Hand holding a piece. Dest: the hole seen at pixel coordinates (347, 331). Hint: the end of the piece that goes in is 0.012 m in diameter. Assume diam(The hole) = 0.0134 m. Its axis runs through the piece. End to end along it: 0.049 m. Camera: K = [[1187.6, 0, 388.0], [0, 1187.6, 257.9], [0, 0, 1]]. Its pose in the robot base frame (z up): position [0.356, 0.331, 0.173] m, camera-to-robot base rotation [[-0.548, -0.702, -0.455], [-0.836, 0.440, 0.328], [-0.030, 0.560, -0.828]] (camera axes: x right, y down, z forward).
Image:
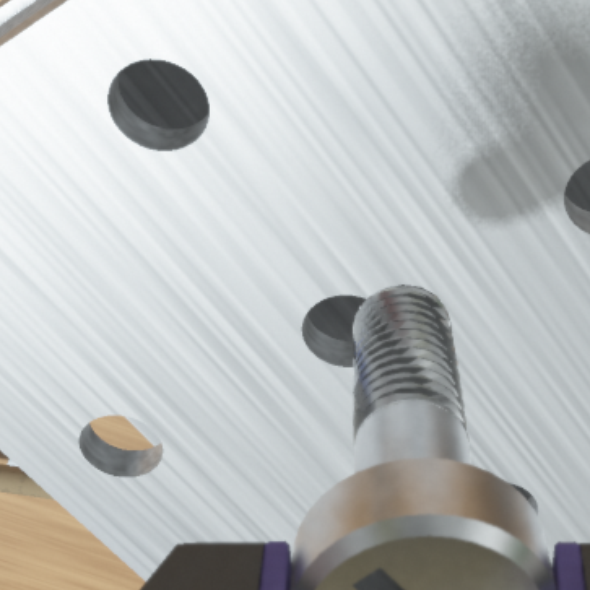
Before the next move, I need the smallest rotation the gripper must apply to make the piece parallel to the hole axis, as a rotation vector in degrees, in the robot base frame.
[-6, -3, 0]
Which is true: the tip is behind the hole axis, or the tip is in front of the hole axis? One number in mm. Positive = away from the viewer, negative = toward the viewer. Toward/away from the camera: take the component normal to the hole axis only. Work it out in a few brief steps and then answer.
Tip at x=402, y=325, hole at x=347, y=331
Gap along the axis ≈ 25.1 mm
Pushed straight in, it lands at x=406, y=214
Its miss has a component of 120.7 px toward the viewer
Scale that way ≈ 5.77 px/mm
Offset = 120.7 / 5.77 = 20.9 mm
=> -20.9
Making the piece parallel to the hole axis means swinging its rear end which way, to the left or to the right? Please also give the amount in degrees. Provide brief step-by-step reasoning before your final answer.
Tip at x=402, y=325
30 mm back along its center line: x=414, y=485
If it were straight, that would be at x=395, y=509
The difference has a component of 15.9 px to the right
At about 10.19 px/mm, that's 15.9 / 10.19 = 1.6 mm
Its rear end leans asin(1.6 / 30) = 3° that way, so its tip points to the left
=> 3° left
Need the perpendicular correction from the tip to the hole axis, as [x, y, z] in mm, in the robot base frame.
[-12.5, 18.3, 0.0]
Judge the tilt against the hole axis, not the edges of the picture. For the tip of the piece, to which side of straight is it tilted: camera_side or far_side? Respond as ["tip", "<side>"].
["tip", "far_side"]
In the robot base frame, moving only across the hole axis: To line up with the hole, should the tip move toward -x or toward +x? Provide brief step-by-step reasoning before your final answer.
Move to the right ≈ -7.2 mm, along [-0.60, -0.80, 0.00]
Move away from the viewer ≈ 20.9 mm, along [-0.80, 0.60, 0.00]
x: -7.2 × -0.6 + 20.9 × -0.8 = -12.4 mm
=> -x
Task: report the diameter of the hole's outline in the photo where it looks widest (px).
91
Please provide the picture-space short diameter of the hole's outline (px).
72
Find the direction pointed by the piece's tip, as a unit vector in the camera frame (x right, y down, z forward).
[-0.03, -0.47, 0.88]
